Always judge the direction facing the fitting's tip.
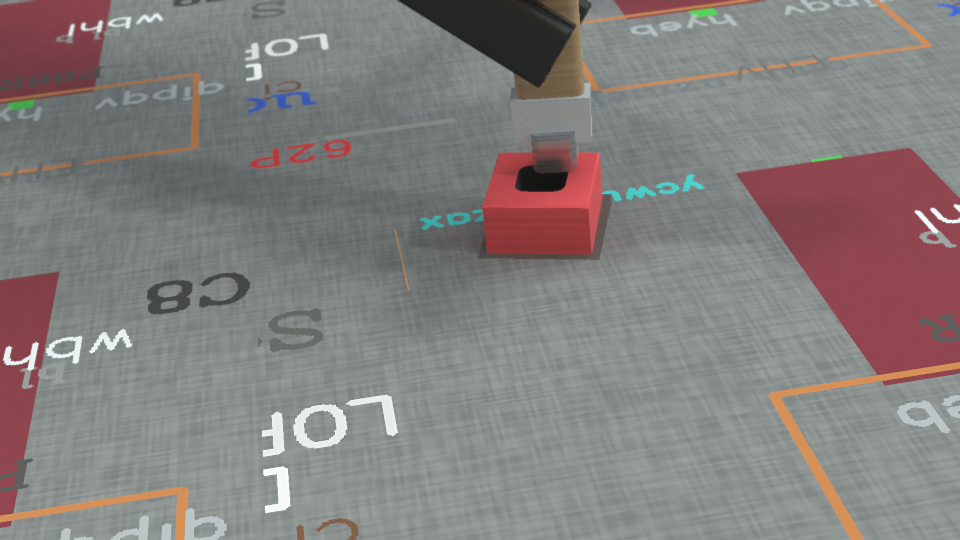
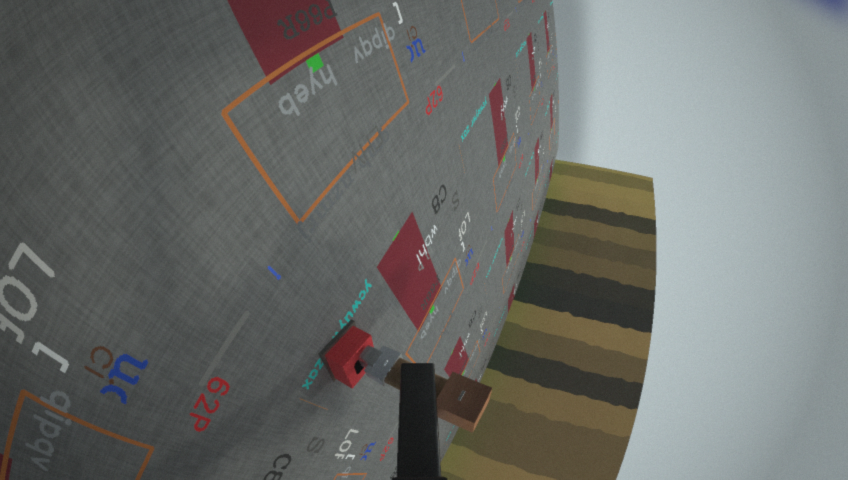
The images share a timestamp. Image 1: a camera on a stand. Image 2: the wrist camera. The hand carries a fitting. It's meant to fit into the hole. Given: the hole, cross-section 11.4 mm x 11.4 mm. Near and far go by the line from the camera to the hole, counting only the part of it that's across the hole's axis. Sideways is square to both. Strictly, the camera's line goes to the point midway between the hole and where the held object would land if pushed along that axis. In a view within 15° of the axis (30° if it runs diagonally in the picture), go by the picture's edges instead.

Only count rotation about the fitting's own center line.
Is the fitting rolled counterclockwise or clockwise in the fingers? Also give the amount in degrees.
Clockwise, 16°
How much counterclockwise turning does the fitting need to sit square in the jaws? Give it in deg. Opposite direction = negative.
16
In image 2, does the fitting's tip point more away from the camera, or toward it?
Away
